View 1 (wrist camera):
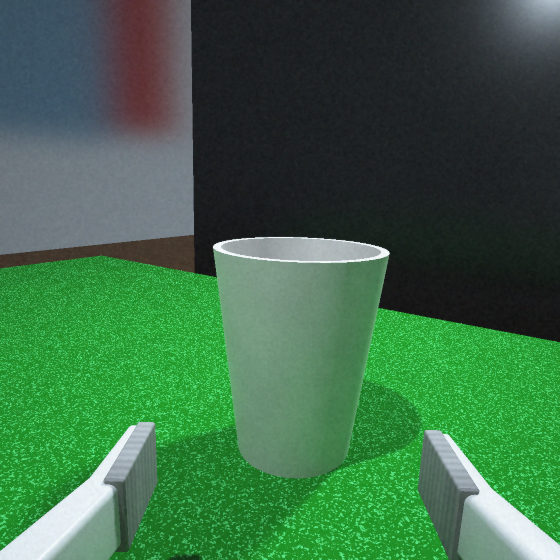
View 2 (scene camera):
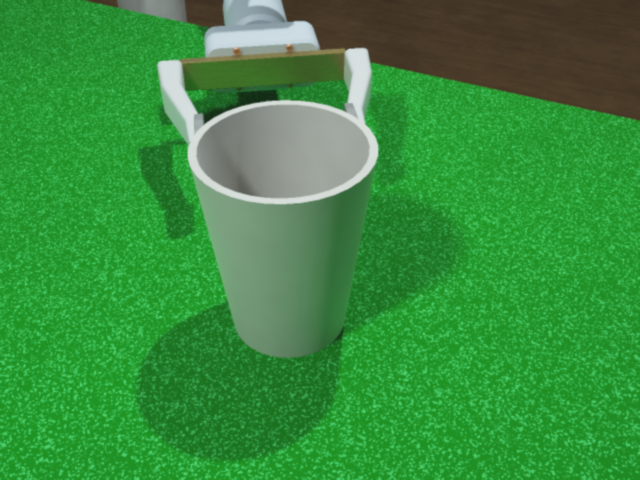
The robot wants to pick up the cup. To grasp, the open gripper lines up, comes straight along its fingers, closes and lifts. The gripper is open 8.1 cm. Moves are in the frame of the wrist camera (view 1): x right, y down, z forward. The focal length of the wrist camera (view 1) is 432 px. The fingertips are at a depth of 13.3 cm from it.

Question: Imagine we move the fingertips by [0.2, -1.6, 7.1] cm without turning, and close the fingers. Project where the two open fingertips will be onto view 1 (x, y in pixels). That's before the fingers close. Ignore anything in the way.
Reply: [203, 357] and [375, 362]

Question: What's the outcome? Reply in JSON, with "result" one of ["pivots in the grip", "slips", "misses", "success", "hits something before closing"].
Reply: {"result": "success"}

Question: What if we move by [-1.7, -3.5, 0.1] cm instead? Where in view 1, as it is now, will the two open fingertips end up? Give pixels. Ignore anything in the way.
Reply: [103, 339] and [366, 346]

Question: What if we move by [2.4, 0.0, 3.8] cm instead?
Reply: [245, 414] and [450, 420]
